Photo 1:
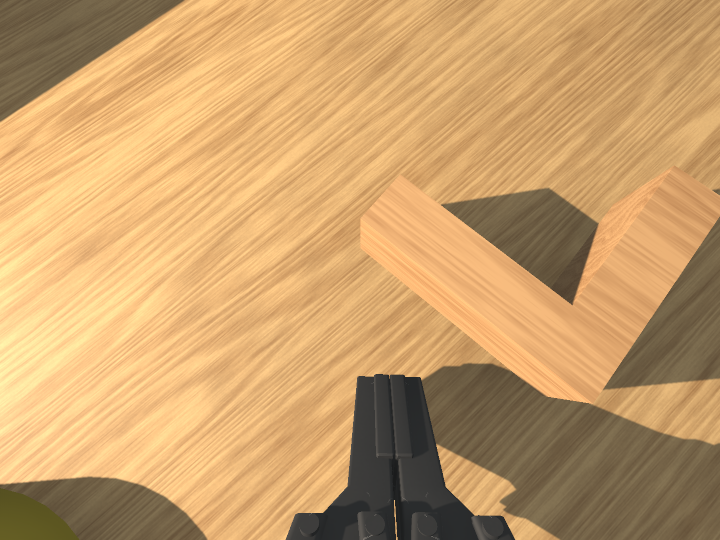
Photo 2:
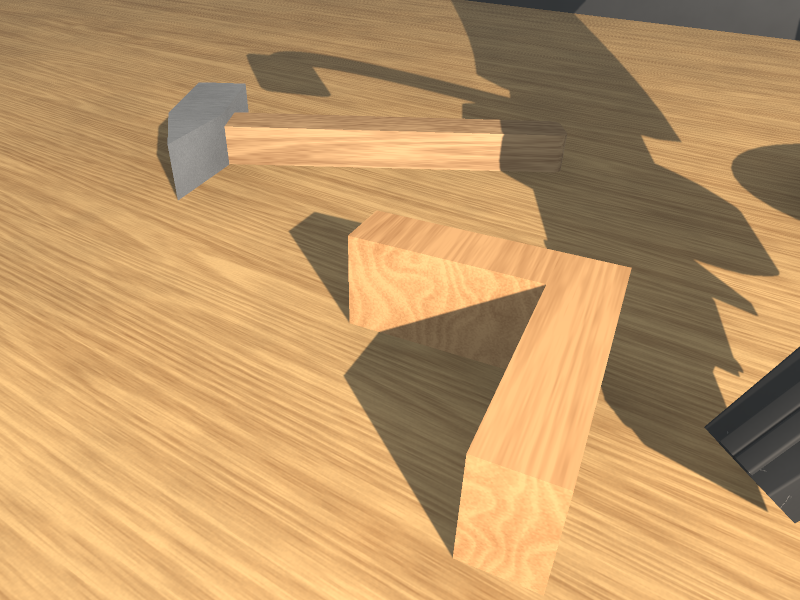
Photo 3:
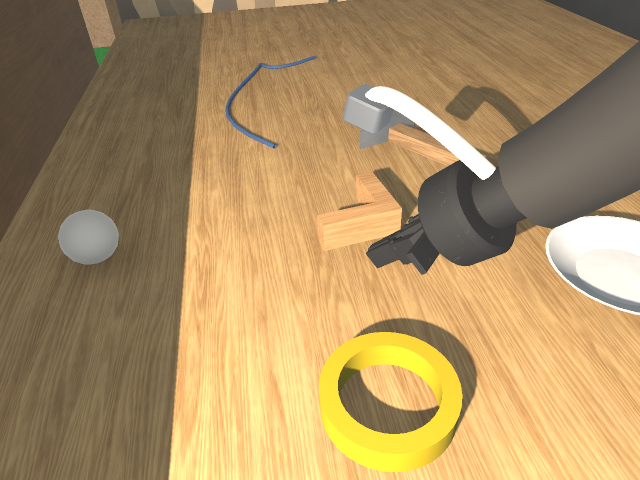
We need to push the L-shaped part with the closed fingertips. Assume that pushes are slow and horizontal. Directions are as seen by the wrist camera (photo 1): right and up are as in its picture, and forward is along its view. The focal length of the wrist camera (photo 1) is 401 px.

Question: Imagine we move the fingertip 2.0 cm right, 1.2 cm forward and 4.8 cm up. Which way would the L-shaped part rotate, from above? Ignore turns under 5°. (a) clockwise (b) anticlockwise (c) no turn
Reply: a
